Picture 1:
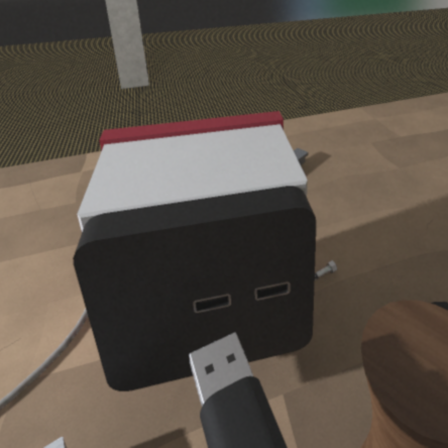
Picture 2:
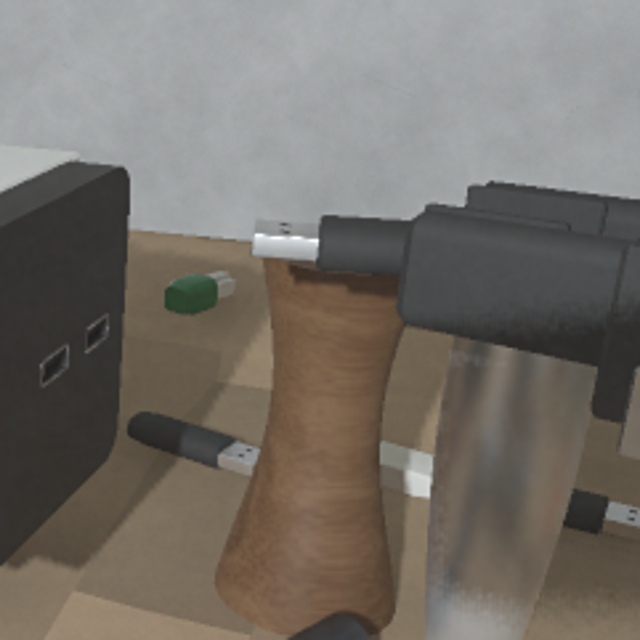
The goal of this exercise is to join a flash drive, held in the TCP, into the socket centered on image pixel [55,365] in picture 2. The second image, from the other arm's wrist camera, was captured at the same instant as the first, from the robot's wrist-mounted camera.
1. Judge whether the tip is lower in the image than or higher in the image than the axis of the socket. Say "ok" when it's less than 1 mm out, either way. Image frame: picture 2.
higher

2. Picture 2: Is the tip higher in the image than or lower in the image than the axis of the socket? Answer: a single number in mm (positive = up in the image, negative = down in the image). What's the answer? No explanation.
+33

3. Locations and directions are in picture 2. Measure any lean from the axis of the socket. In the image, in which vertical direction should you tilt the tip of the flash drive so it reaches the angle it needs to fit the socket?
Up

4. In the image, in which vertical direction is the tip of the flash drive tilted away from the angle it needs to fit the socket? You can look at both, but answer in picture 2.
Down

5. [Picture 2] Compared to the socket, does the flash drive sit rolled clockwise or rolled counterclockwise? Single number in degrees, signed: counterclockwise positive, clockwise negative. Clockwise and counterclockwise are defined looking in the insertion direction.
-1

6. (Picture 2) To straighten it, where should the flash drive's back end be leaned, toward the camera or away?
It should be leaned toward the camera.

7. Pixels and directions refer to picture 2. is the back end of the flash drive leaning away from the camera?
yes

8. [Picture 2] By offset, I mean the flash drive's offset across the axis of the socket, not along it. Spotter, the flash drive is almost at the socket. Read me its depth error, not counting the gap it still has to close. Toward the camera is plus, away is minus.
+12 mm

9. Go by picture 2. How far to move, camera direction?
12 mm away from the camera.
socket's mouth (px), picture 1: (212, 303)
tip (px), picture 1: (213, 347)
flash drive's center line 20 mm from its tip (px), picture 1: (243, 436)
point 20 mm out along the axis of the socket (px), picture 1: (216, 356)
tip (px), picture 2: (253, 237)
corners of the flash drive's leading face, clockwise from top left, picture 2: (255, 218), (253, 240), (250, 256), (253, 234)
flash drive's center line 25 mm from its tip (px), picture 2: (392, 247)
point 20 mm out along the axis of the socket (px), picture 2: (139, 382)
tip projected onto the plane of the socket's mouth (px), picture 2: (60, 213)
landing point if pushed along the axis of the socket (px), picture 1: (206, 231)
